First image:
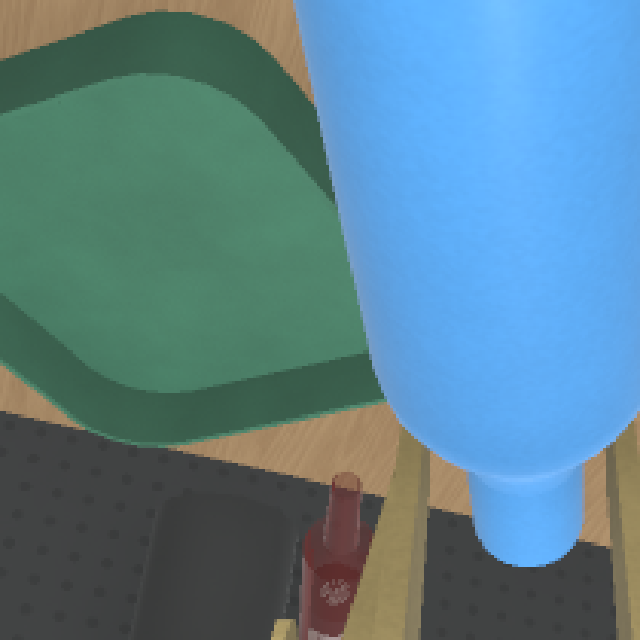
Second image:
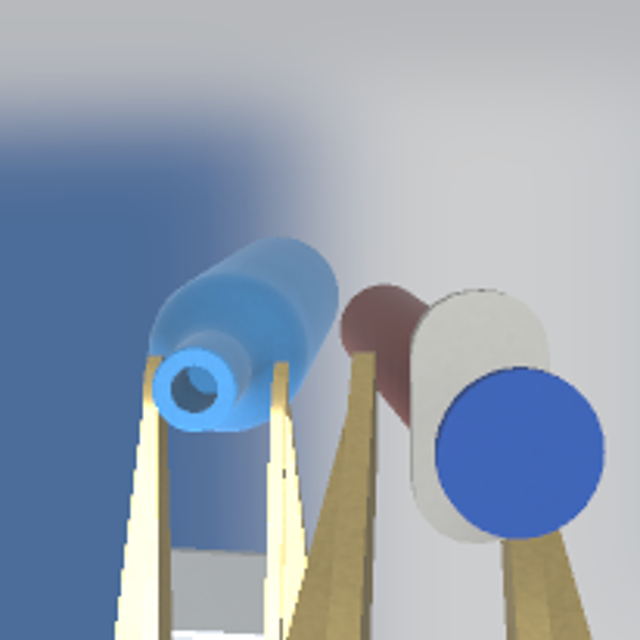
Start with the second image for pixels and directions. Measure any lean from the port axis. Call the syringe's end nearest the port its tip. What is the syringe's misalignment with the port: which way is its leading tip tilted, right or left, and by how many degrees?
Left, 10 degrees
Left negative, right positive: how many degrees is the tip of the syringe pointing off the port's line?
-10°
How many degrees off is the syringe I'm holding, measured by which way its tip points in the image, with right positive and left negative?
-10°
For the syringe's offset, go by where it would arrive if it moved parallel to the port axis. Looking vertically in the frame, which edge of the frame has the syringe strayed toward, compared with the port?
The top edge
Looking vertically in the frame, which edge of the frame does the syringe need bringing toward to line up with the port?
The bottom edge
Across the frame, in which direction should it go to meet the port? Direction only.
left
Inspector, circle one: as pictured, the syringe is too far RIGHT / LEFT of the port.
Right
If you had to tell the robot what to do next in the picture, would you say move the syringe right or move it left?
I'd say move it left.
